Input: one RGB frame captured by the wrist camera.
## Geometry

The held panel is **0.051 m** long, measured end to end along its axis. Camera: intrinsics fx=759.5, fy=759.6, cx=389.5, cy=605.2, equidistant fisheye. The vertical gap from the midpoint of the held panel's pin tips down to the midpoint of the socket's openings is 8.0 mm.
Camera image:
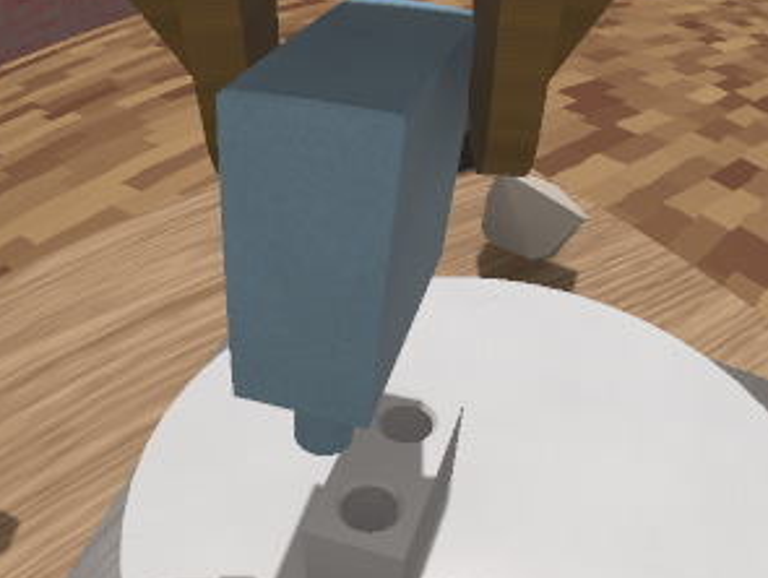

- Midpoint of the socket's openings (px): x=389, y=460
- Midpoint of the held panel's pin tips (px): x=343, y=393
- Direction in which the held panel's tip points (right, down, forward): [-0.10, 0.49, 0.87]
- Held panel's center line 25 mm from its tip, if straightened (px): x=343, y=242
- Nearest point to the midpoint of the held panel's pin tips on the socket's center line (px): x=391, y=421
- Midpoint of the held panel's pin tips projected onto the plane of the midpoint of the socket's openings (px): x=343, y=433

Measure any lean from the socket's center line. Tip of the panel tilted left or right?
Left

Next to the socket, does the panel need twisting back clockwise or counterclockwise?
clockwise

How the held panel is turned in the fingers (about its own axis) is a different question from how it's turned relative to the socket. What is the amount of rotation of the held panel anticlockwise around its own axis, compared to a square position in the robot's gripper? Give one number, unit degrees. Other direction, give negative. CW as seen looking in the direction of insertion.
-15

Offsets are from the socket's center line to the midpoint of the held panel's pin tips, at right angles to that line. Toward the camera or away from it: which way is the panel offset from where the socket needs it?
Away

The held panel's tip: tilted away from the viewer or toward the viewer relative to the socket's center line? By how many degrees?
1° away

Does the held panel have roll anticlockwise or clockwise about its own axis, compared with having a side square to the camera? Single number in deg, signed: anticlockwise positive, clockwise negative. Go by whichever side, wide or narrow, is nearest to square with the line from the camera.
-15
